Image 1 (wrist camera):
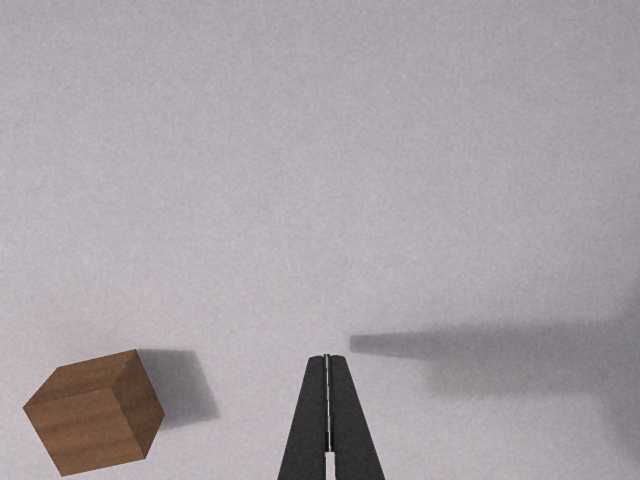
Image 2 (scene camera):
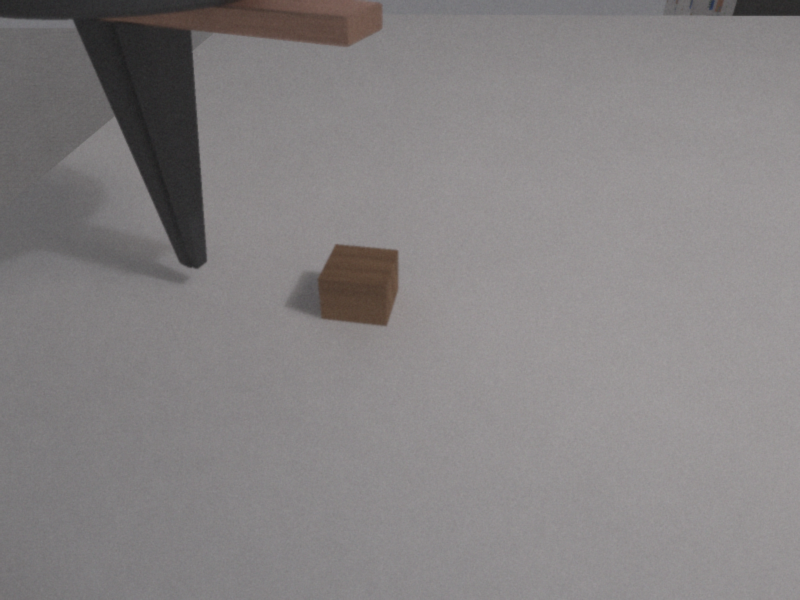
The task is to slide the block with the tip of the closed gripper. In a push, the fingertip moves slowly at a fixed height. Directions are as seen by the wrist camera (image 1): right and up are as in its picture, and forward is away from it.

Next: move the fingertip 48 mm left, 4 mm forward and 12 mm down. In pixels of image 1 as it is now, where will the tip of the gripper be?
[127, 406]

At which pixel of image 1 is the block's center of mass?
[99, 411]

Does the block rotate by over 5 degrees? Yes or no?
No
